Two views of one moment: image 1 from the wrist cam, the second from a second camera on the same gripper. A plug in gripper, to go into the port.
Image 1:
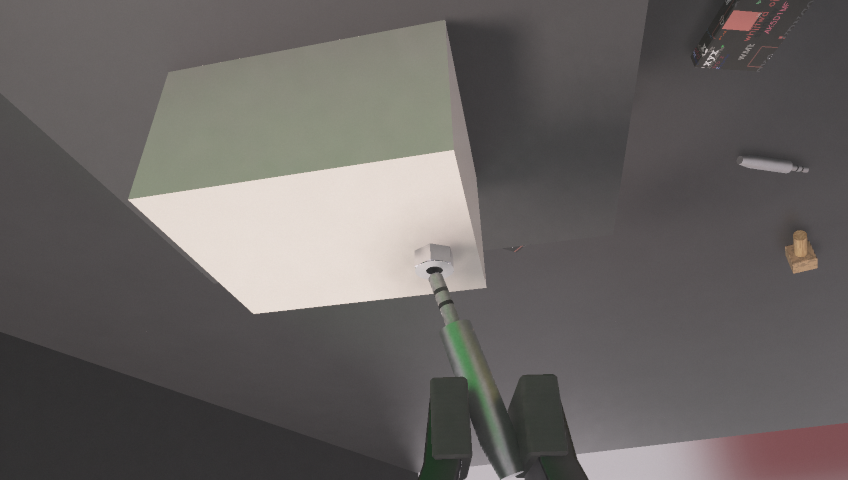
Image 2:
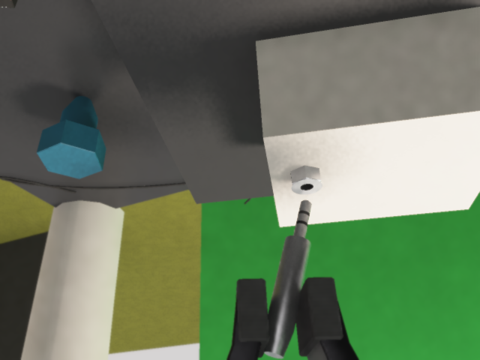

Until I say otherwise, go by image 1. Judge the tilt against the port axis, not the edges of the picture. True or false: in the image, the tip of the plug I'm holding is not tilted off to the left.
False
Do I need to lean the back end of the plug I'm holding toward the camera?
Yes.
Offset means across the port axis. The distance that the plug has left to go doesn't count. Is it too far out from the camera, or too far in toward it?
Too far in toward the camera, 3.6 mm.
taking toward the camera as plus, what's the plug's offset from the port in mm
+3.6 mm
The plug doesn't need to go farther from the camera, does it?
Yes, it does.
